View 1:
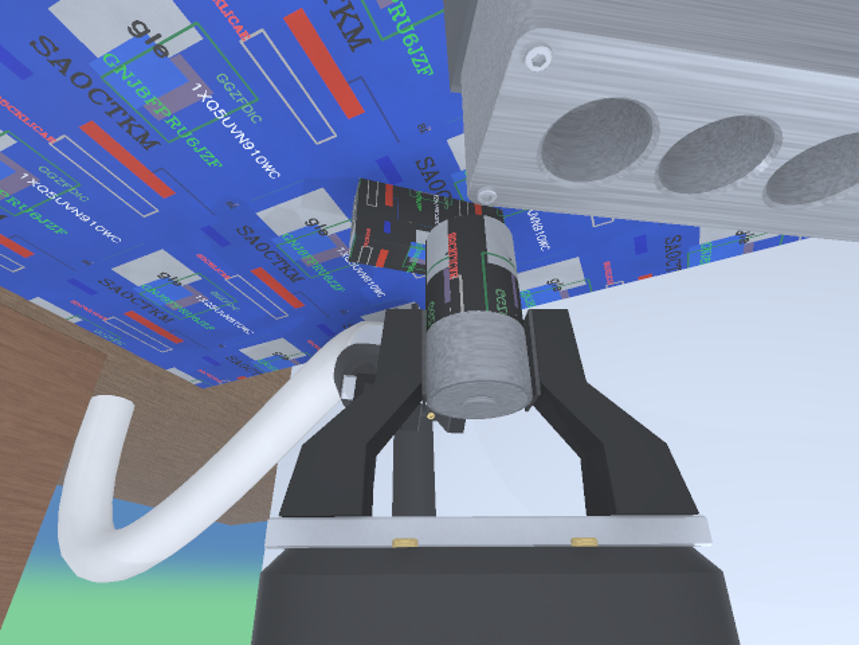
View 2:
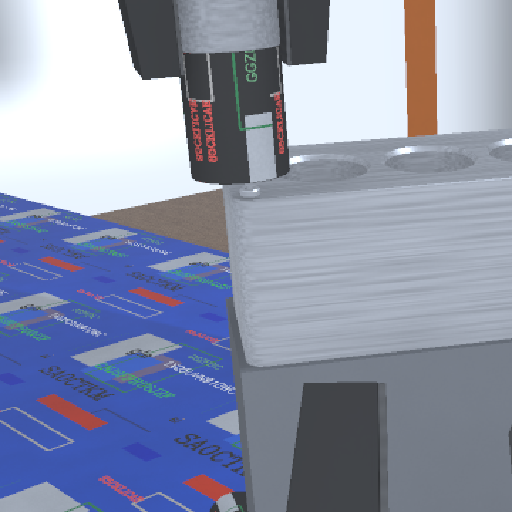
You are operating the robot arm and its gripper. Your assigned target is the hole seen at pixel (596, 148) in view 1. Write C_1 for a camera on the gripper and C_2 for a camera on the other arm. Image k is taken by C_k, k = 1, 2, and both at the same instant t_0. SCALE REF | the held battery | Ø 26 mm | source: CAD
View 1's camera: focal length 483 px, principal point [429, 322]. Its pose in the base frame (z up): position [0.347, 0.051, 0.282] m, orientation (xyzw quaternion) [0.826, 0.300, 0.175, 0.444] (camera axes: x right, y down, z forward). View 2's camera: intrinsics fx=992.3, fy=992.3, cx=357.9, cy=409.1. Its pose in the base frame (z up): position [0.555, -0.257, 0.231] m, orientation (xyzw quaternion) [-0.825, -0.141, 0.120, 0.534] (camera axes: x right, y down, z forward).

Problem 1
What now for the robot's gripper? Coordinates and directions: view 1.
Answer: Tilt the held battery's back end 4° farther from the camera, pivoting on its tip. Shift the held battery 0.0372 m right and 0.0190 m closer to the camera. Then push it straight in.
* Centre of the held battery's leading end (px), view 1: [468, 244]
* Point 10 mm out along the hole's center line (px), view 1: [602, 177]
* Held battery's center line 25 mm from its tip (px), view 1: [473, 315]
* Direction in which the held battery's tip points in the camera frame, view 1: [-0.01, -0.86, 0.51]
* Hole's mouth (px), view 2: [321, 167]
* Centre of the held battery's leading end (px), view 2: [240, 173]
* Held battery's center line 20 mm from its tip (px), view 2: [233, 95]
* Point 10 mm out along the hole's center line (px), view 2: [320, 134]
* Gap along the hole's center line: 0.0093 m
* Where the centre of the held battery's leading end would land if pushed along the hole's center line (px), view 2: [243, 208]
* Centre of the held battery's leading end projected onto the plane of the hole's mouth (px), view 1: [467, 219]
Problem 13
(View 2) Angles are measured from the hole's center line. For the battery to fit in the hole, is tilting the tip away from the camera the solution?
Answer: Yes
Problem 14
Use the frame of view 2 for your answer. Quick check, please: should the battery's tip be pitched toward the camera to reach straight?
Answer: No
